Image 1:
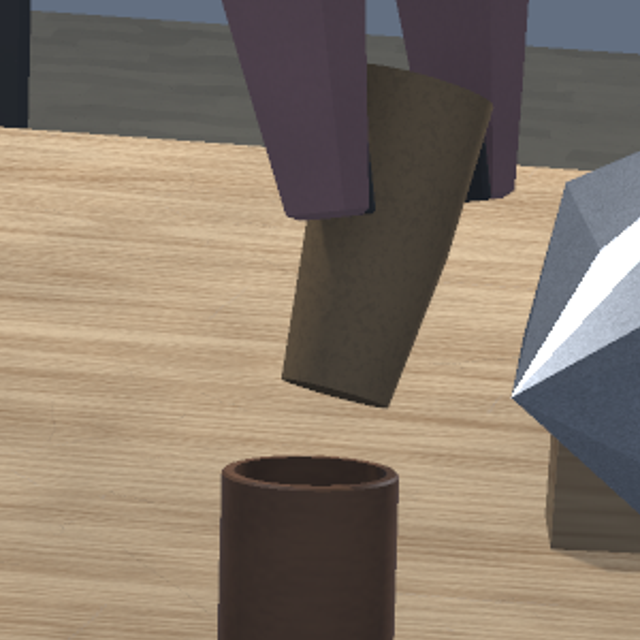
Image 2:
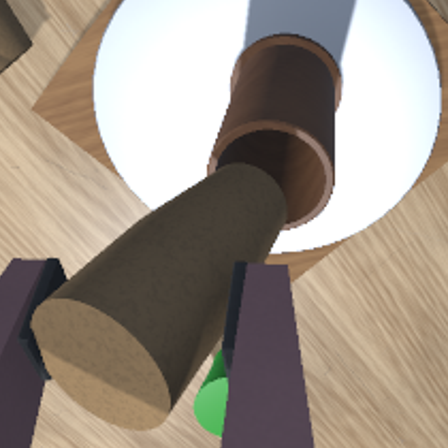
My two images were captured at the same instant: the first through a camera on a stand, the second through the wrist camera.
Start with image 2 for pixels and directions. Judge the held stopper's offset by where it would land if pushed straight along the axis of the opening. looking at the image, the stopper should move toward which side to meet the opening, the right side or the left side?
the right side

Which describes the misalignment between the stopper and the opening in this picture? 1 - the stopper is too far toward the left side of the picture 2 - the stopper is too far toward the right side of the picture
1

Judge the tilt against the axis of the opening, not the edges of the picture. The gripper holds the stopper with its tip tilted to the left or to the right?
The tip is tilted to the right.

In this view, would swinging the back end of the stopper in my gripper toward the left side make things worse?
Yes

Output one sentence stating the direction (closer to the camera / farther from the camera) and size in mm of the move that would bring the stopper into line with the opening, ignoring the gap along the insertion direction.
Move it 0.8 mm farther from the camera.

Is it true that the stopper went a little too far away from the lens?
No
